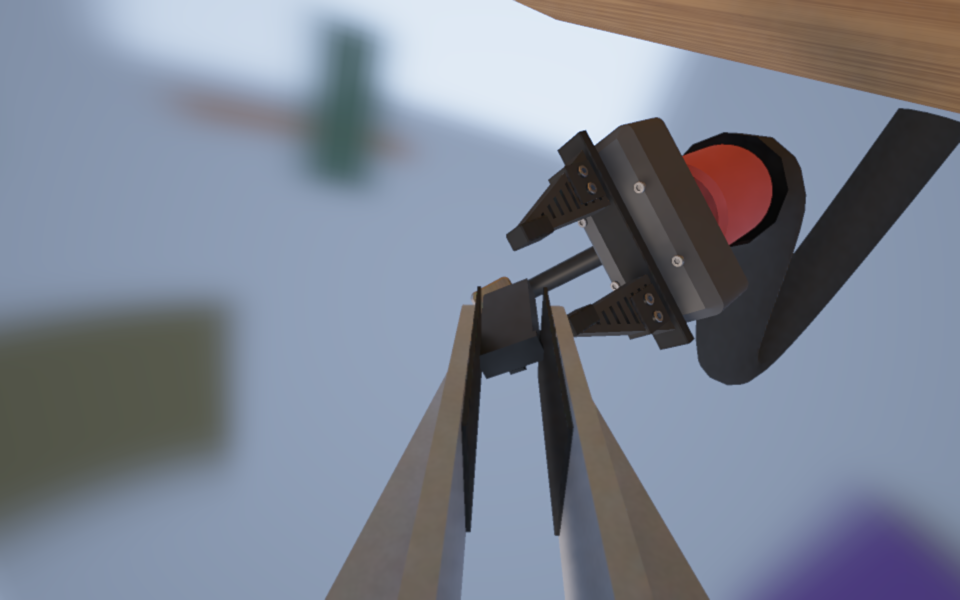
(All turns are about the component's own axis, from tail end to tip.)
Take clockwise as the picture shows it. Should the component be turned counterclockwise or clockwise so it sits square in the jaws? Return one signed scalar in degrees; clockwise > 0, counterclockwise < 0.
25
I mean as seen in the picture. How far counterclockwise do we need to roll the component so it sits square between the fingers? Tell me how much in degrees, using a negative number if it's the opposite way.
-25
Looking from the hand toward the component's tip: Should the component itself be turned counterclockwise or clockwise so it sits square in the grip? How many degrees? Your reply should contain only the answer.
25° clockwise
